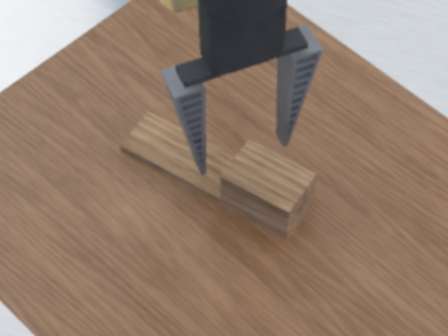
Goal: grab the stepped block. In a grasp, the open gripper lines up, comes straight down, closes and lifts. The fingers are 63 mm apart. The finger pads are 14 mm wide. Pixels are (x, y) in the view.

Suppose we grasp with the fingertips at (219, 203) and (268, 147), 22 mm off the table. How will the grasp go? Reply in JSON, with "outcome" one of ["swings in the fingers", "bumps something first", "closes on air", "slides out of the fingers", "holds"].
{"outcome": "holds"}
